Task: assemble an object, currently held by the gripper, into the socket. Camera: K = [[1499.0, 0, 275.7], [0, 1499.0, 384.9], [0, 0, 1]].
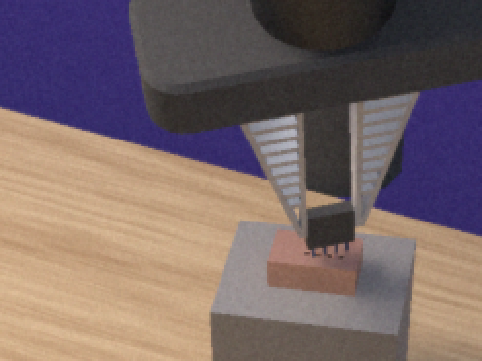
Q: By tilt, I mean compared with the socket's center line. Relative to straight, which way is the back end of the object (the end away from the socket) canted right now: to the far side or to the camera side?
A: Camera side
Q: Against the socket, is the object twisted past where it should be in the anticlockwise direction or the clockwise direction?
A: anticlockwise
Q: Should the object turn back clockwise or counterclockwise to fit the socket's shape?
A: clockwise
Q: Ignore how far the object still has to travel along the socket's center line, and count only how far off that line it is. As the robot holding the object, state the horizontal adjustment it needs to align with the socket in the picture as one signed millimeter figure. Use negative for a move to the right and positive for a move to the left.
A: +2.6 mm
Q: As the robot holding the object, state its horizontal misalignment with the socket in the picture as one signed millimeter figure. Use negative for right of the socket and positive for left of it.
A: -2.6 mm
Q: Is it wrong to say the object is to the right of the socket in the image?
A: No
